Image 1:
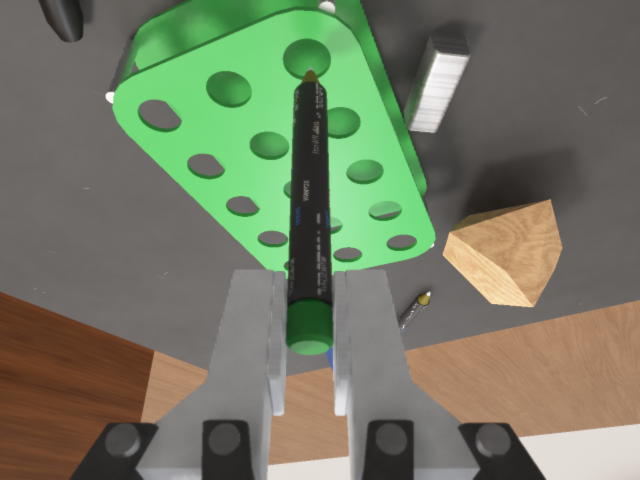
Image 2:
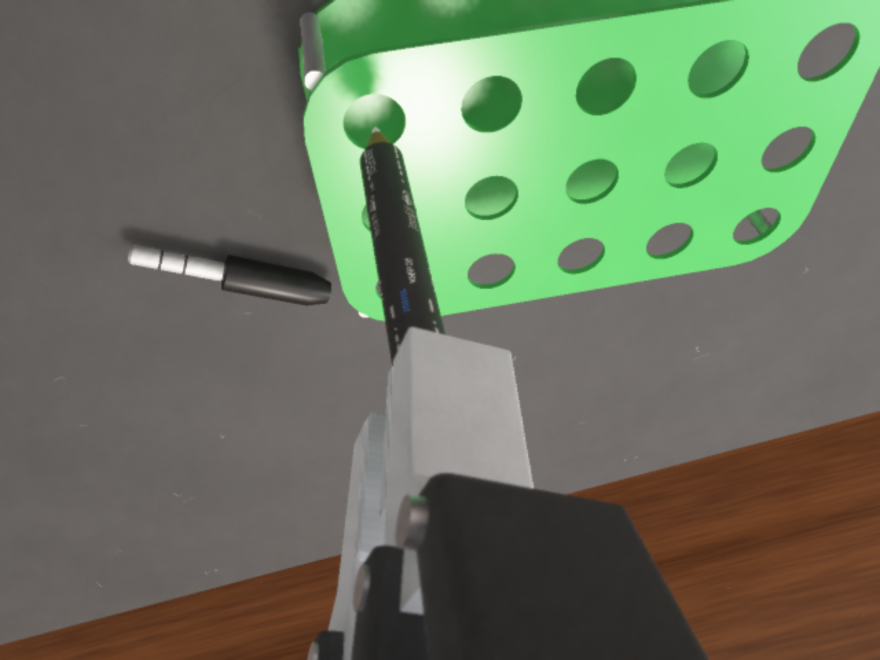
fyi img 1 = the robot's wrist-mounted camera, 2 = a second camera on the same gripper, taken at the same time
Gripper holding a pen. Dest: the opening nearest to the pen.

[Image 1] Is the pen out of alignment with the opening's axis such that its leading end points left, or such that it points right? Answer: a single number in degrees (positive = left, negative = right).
0
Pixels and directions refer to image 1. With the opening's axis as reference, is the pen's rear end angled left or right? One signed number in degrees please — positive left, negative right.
0
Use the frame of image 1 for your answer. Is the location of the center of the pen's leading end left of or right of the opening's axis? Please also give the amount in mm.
1 mm right
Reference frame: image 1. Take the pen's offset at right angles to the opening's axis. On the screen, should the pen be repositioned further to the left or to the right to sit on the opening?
It should be repositioned further to the left.
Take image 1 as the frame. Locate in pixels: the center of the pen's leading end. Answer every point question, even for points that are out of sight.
[310, 67]
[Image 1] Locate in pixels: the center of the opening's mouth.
[306, 60]
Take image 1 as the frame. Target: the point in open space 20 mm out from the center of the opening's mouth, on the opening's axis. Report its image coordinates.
[306, 103]
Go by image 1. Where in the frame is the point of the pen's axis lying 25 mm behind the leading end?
[310, 123]
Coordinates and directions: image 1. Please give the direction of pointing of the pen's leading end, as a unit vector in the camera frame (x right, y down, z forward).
[0.00, -0.83, 0.56]
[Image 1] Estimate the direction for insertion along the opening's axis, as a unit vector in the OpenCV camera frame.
[0.00, -0.83, 0.56]
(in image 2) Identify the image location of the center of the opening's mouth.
[374, 123]
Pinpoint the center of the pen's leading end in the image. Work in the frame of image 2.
[375, 129]
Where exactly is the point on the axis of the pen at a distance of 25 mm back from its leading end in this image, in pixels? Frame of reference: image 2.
[388, 195]
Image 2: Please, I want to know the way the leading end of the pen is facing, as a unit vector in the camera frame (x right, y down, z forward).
[-0.17, -0.74, 0.65]
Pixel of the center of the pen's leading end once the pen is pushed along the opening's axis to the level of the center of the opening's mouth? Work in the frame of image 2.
[373, 118]
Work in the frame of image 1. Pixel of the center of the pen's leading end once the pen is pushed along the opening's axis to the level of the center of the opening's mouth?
[310, 58]
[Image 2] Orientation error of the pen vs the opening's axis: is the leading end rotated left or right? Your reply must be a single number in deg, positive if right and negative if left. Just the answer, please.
0
